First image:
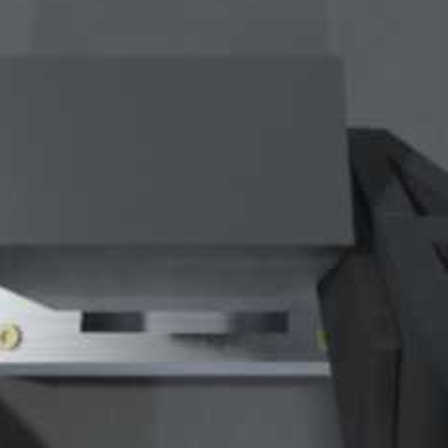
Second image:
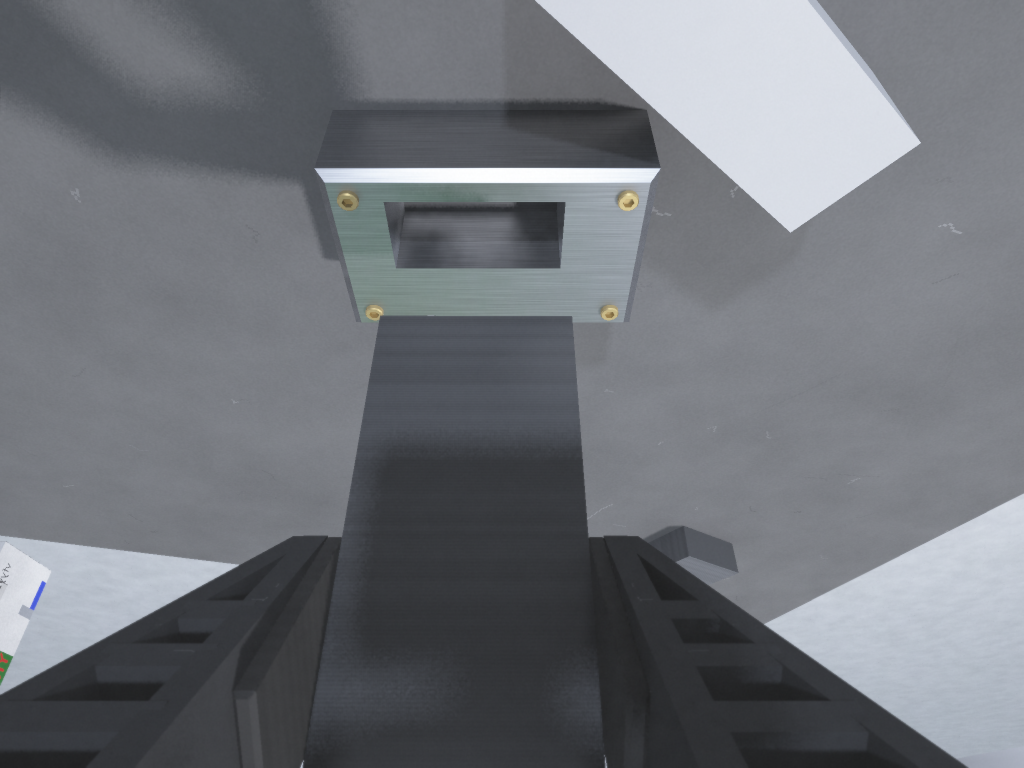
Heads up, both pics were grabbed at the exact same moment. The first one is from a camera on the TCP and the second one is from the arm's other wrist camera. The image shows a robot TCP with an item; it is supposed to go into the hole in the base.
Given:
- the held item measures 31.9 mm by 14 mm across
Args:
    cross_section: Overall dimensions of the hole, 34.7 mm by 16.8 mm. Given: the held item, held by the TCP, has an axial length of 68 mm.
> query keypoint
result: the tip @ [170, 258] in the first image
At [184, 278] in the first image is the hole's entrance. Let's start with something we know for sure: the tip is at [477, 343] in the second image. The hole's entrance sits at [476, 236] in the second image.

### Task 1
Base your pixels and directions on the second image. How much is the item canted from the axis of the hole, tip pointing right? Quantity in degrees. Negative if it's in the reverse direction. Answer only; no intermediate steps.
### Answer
0
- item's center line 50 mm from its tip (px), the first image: [148, 192]
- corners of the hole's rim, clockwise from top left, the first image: [86, 226], [284, 226], [288, 332], [79, 332]
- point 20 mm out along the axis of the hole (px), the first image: [180, 265]
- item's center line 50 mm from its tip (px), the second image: [464, 637]
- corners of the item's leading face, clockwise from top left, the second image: [380, 315], [572, 315], [566, 368], [392, 368]
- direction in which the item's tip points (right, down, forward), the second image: [0.00, -0.79, 0.61]
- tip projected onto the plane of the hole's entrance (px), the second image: [482, 237]
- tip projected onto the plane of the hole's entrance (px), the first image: [177, 277]
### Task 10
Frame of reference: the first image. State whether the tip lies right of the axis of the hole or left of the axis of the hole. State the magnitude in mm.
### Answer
left, 1.2 mm
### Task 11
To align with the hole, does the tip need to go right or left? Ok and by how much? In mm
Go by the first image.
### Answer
right, 1.2 mm
